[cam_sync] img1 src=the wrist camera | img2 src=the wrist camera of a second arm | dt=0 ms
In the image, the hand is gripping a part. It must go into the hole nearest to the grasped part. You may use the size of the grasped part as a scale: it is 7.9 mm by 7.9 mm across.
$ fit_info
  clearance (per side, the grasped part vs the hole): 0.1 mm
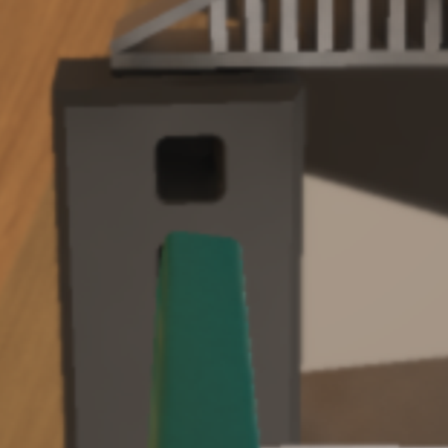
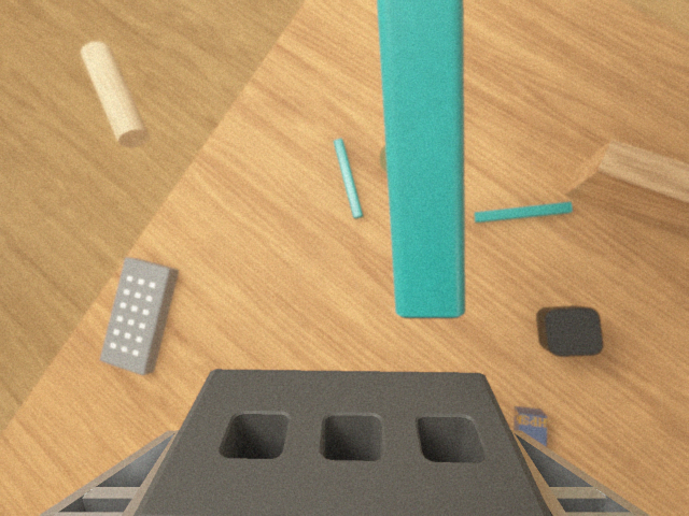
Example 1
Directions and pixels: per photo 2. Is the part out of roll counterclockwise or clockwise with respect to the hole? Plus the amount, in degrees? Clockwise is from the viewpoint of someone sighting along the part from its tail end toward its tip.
8.8° clockwise

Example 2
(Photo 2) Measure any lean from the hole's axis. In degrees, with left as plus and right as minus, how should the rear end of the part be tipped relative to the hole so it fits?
-6.0°

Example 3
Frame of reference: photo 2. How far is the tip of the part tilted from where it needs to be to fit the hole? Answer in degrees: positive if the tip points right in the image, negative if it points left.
+6.0°

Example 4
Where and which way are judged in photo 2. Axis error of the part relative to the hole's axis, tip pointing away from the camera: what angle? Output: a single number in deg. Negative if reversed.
-2.2

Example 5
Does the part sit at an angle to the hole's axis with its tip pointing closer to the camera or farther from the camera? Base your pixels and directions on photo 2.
closer

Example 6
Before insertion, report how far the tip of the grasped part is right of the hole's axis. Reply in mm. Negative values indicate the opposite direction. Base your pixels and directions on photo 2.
-4.0

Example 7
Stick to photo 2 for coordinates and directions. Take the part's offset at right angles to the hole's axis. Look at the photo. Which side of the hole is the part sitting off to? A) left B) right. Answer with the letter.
A
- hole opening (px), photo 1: [189, 169]
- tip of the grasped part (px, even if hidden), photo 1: [198, 266]
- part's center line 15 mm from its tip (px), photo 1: [199, 346]
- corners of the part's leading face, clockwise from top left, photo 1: [169, 231], [237, 240], [226, 300], [160, 292]
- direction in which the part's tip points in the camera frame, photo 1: [-0.03, -0.31, 0.95]
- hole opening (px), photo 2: [449, 436]
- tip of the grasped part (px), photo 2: [429, 305]
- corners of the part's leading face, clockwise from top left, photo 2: [402, 295], [457, 294], [462, 318], [399, 318]
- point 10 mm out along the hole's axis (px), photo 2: [456, 375]
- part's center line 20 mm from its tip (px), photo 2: [423, 134]
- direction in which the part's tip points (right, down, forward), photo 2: [0.09, 0.95, 0.29]
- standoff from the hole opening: 19.8 mm
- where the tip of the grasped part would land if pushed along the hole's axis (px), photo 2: [419, 433]
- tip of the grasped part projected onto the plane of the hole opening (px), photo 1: [187, 201]

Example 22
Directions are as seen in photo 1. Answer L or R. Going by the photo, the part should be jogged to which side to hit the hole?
R

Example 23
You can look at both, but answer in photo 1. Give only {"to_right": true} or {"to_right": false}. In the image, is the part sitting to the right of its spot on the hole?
{"to_right": false}
